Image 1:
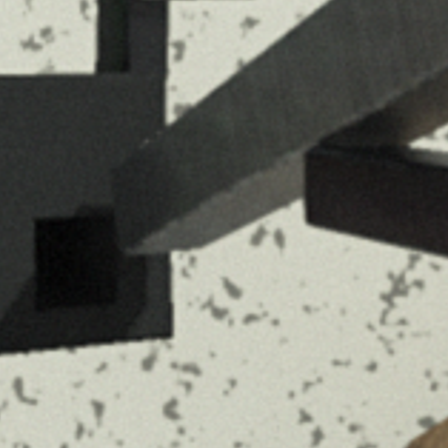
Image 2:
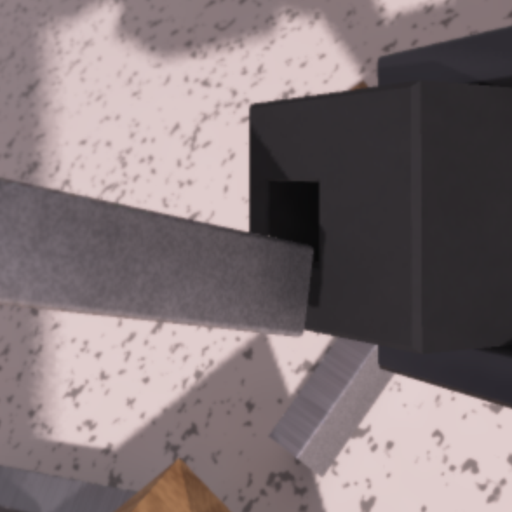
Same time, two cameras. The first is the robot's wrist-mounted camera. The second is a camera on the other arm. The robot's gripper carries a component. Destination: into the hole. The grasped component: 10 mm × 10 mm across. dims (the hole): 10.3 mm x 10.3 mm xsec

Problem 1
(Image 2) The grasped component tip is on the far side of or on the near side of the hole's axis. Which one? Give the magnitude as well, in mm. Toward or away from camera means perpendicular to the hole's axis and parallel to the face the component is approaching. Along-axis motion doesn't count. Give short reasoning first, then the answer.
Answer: Image 2: leading end at [272, 287], hole at [291, 223]
Image 1: leading end at [156, 208], hole at [76, 262]
Let g be the gap along the axis, d the offset away from image 2's camera, and s the offset downward in image 2
s ≈ 7.3 mm
In image 2 it looks 2.2 mm out along the axis: 0.81 g + 0.59 d - 0.02 s = 2.2
In image 1 it looks -8.2 mm across the axis (down is positive): 0.93 d - 0.37 s = -8.2
Solving: g = 7.2 mm, d = -5.9 mm
Final answer: 5.9 mm to the near side
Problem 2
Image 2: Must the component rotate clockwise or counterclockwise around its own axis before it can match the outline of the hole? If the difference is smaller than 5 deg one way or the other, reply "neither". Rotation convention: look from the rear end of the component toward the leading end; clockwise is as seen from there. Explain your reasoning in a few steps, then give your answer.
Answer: Across its leading end, its midline runs from [267, 332] to [278, 242]
Matched to the hole, that would run from [267, 332] to [278, 242]
So it's rolled about 0°
Final answer: neither
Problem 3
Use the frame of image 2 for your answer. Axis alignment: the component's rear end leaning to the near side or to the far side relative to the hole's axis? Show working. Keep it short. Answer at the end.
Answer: If it were straight, the component would be seen about 55° from end-on
It's seen about 39° from end-on
Its rear end leans 55 - 39 = 16° to the near side, so its leading end points to the far side
Final answer: Near side
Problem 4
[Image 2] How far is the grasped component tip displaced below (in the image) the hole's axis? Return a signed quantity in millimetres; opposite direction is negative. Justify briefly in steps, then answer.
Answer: Leading end at [272, 287], hole at [291, 223]
Gap along the axis ≈ 7.2 mm
Pushed straight in, it lands at [324, 284]
Its miss has a component of 62.1 px toward the bottom of the picture
Scale that way ≈ 8.49 px/mm
Offset = 62.1 / 8.49 = 7.3 mm
Final answer: 7.3
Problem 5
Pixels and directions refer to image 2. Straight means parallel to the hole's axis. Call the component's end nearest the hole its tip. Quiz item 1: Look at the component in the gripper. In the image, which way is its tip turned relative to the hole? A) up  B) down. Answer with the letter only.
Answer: B
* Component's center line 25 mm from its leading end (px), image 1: [229, 162]
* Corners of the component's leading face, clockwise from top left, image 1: [108, 167], [192, 162], [205, 249], [120, 255]
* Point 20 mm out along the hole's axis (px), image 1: [157, 284]
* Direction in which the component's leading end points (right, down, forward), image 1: [-0.17, 0.33, 0.93]
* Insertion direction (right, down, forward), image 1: [-0.35, 0.07, 0.93]
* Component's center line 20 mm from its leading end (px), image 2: [144, 266]
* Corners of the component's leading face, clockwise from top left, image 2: [244, 240], [314, 245], [303, 338], [233, 326]
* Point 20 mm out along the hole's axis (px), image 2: [145, 225]
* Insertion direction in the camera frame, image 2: [0.87, 0.02, 0.50]
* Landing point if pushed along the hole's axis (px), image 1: [128, 203]
